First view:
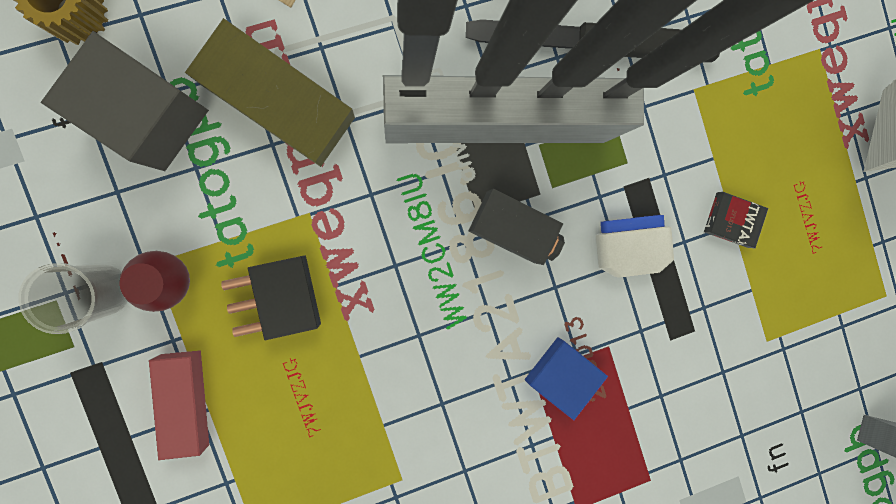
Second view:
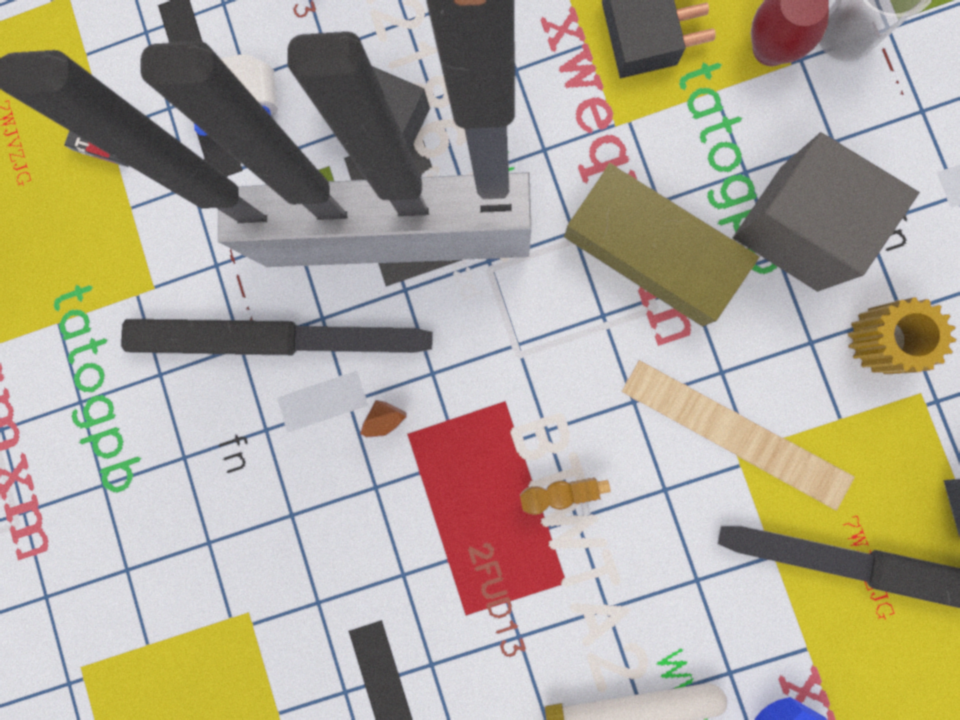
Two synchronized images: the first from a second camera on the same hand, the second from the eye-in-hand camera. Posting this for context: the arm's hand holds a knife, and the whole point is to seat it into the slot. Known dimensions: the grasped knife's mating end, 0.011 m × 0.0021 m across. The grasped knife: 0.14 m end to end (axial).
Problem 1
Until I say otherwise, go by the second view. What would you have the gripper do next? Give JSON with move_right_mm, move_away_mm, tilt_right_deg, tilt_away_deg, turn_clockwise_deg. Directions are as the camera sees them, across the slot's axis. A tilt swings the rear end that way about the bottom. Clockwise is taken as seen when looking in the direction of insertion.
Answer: {"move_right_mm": 0.2, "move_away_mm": 0.1, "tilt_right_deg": 0, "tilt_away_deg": 0, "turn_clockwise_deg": 0}

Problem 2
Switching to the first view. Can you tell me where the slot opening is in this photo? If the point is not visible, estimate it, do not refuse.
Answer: [412, 93]

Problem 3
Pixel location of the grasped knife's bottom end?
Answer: [414, 85]

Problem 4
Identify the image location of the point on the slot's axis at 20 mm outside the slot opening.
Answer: [414, 79]

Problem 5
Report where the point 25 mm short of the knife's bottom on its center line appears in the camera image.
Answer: [417, 64]

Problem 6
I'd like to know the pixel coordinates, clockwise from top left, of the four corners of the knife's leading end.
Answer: [405, 83], [424, 83], [424, 86], [405, 86]

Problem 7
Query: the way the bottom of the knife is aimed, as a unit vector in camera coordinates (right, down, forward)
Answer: [-0.11, -0.03, 0.99]

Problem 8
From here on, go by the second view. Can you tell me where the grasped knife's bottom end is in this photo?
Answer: [494, 197]

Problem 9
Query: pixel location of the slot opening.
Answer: [495, 208]

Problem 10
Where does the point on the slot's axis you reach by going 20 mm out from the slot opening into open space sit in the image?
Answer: [493, 189]

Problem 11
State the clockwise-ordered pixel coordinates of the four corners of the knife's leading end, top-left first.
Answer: [482, 196], [505, 195], [505, 198], [483, 199]

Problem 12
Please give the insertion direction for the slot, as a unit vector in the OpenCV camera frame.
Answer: [0.06, 0.06, 1.00]

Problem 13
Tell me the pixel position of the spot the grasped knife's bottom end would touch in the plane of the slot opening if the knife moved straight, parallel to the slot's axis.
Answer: [495, 208]

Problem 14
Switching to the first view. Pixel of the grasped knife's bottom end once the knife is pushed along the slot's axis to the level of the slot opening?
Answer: [413, 93]
